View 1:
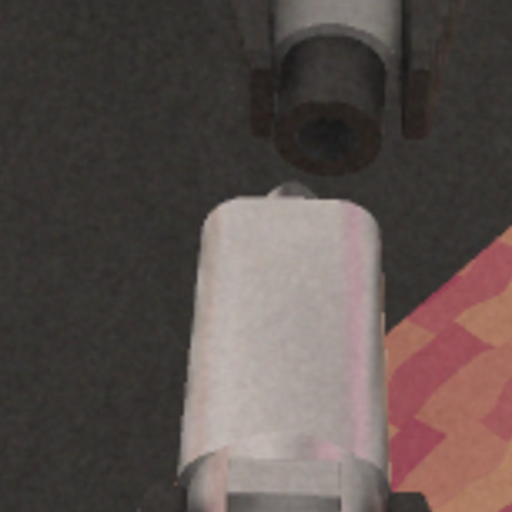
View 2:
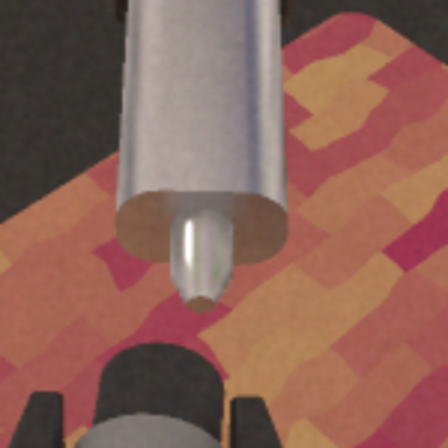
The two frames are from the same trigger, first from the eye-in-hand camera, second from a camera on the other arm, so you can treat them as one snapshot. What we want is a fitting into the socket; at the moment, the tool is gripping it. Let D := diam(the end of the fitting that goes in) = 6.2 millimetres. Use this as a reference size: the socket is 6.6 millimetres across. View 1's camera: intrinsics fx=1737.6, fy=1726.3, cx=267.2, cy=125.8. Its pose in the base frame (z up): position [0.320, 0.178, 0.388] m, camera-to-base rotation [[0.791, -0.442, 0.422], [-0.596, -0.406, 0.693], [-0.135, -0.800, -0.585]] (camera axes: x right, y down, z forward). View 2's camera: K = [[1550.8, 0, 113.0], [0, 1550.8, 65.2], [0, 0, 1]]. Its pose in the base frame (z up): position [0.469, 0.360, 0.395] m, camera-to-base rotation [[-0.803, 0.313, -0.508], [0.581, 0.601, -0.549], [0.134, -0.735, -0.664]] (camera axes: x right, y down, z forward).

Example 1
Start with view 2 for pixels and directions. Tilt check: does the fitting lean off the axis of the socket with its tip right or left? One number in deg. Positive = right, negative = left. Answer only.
4
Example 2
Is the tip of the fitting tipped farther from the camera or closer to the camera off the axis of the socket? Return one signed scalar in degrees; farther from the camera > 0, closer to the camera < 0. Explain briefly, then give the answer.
Tip at (200, 304)
30 mm back along its center line: (202, 82)
If it were straight, that would be at (217, 127)
The difference has a component of 46.8 px closer to the camera
At about 7.41 px/mm, that's 46.8 / 7.41 = 6.3 mm
Its tail end leans asin(6.3 / 30) = 12° that way, so its tip points farther from the camera
So: 12
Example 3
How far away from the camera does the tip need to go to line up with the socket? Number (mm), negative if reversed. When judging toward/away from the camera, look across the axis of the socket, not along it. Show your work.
View 2: tip at (200, 304), socket at (161, 389)
View 1: tip at (292, 191), socket at (327, 139)
Let g be the gap along the axis, d the offset away from view 2's camera, and s the offset to the right in view 2
s ≈ 2.8 mm
In view 2 it looks 8.4 mm out along the axis: 0.7 g - 0.71 d + 0.01 s = 8.4
In view 1 it looks 5.7 mm out along the axis: 0.72 g + 0.69 d + 0.06 s = 5.7
Solving: g = 9.8 mm, d = -2.2 mm
So: 2.2
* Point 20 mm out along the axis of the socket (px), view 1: (313, 283)
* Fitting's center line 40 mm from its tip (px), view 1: (284, 468)
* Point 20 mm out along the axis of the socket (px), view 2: (178, 251)
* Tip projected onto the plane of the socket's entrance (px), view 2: (194, 375)
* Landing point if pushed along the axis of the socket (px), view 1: (299, 124)
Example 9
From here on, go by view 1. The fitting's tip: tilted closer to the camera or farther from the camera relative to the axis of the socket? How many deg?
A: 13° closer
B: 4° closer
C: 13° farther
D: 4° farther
C
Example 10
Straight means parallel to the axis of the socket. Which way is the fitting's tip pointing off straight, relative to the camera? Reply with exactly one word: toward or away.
away
